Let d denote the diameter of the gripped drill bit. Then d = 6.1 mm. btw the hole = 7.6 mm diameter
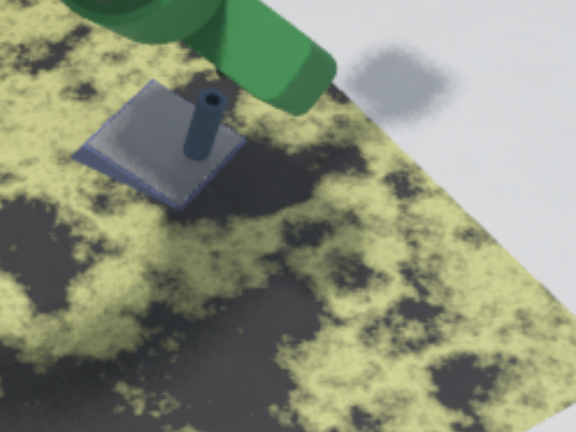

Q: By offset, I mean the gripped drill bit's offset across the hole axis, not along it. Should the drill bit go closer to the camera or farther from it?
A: Closer

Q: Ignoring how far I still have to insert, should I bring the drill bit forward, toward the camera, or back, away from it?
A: I should bring it forward.

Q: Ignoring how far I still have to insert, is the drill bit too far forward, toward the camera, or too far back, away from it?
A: It's too far back.
